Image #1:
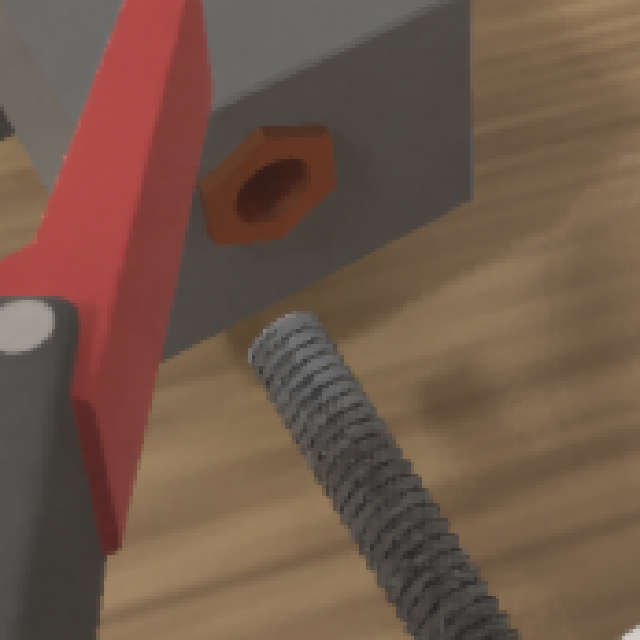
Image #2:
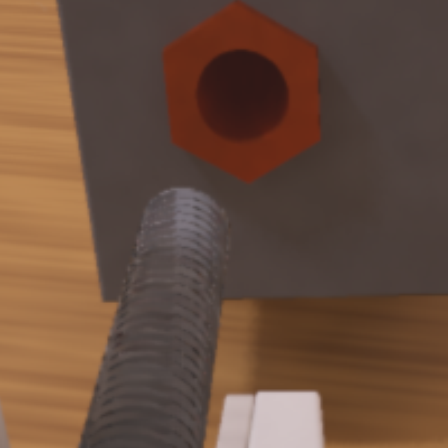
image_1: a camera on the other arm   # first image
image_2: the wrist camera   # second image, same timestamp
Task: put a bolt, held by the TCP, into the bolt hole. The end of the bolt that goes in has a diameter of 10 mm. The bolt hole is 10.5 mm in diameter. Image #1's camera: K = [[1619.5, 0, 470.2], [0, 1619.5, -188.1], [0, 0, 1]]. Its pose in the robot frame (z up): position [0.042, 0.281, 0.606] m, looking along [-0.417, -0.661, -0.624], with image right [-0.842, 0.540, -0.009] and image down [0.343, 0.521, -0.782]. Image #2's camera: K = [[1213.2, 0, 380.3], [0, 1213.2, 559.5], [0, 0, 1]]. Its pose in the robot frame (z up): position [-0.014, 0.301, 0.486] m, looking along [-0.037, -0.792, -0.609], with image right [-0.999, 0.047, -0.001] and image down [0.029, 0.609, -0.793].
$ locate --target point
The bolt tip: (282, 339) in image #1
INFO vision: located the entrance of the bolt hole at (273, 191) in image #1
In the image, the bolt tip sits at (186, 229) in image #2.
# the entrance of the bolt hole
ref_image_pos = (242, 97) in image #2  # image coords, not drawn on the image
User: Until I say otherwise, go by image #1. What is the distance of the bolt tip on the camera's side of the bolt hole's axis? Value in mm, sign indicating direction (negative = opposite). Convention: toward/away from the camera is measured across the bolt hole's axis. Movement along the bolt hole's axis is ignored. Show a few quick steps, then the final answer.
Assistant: Image #1: tip at (282, 339), bolt hole at (273, 191)
Image #2: tip at (186, 229), bolt hole at (242, 97)
Let g be the gap along the axis, d the offset away from image #1's camera, and s the offset to the right in image #1
s ≈ -8.7 mm
In image #1 it looks 15.1 mm out along the axis: 0.81 g + 0.58 d + 0.02 s = 15.1
In image #2 it looks 14.5 mm out along the axis: 0.29 g + 0.85 d - 0.43 s = 14.5
Solving: g = 13.0 mm, d = 8.2 mm
Answer: -8.2
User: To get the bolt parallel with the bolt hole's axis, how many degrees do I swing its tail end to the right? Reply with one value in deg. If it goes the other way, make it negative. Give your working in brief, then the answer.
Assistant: Tip at (282, 339)
30 mm back along its center line: (409, 546)
If it were straight, that would be at (410, 542)
The difference has a component of 3.0 px to the left
At about 9.58 px/mm, that's 3.0 / 9.58 = 0.3 mm
Its tail end leans asin(0.3 / 30) = 1° that way, so its tip points to the right
Answer: 1
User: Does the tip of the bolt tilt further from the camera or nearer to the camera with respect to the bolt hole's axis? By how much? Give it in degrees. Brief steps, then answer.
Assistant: If it were straight, the bolt would be seen about 58° from end-on
It's seen about 60° from end-on
Its tail end leans 60 - 58 = 2° further from the camera, so its tip points nearer to the camera
Answer: Nearer, 2°
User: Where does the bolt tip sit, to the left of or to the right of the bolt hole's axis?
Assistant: Left
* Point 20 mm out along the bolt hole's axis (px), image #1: (352, 307)
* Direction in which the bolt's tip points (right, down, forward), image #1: [-0.54, -0.54, 0.65]
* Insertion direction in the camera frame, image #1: [-0.54, -0.52, 0.66]
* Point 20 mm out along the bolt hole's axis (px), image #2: (234, 159)
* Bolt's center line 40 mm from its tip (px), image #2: (146, 426)
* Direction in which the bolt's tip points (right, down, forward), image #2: [-0.04, -0.63, 0.78]
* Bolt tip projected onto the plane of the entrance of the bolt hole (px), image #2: (195, 186)
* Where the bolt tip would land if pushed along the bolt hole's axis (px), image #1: (235, 263)
